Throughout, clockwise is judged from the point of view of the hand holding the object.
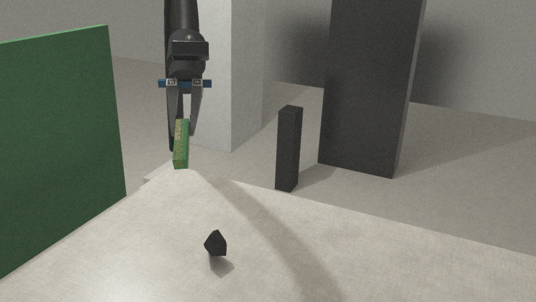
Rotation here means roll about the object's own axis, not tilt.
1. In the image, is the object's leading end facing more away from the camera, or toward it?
toward
